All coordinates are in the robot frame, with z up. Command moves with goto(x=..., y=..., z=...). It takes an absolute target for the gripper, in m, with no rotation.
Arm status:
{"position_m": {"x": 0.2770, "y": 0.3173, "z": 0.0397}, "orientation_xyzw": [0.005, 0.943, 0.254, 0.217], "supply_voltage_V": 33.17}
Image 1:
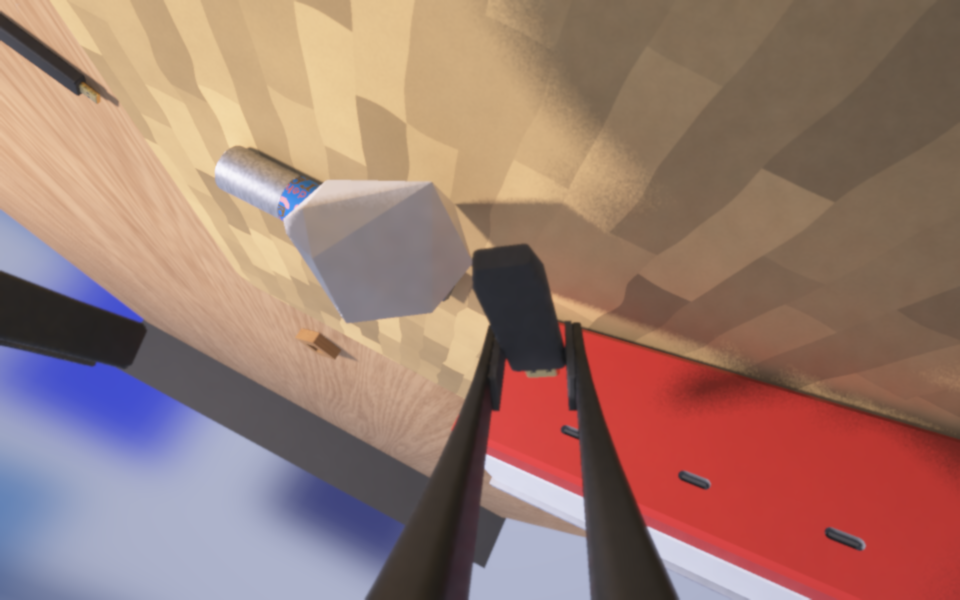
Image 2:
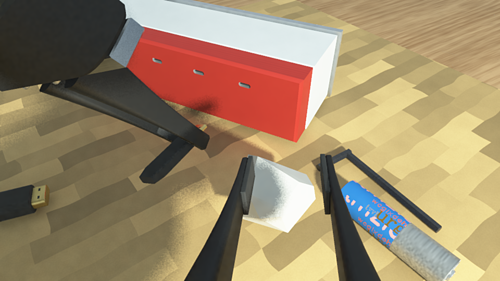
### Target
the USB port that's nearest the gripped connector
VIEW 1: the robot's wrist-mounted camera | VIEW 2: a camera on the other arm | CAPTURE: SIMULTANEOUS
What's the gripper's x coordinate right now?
0.2770 m
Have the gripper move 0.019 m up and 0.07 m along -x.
goto(x=0.2070, y=0.3173, z=0.0587)
